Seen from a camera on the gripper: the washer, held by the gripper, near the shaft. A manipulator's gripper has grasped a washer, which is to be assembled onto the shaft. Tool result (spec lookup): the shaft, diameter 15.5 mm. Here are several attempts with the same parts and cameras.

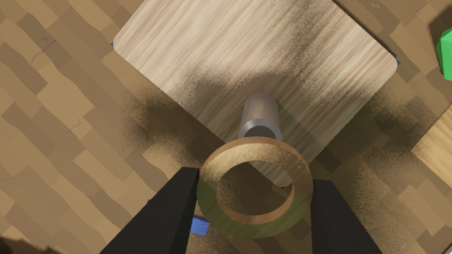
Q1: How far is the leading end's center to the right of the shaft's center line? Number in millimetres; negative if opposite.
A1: -1.1
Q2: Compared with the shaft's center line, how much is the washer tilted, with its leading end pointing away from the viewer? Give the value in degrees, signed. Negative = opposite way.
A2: -13
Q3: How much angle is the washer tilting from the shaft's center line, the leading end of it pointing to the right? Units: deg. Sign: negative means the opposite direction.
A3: -4
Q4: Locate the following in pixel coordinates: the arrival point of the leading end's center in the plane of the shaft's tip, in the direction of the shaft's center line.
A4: (255, 176)

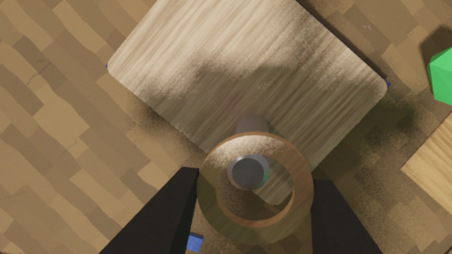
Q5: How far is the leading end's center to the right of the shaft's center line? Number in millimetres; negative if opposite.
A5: 2.9
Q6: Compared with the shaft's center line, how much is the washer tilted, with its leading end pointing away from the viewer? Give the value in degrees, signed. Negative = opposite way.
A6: 0
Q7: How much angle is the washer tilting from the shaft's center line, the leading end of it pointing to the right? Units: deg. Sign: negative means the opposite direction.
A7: 0
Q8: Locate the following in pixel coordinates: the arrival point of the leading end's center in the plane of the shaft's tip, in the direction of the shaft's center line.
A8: (256, 173)
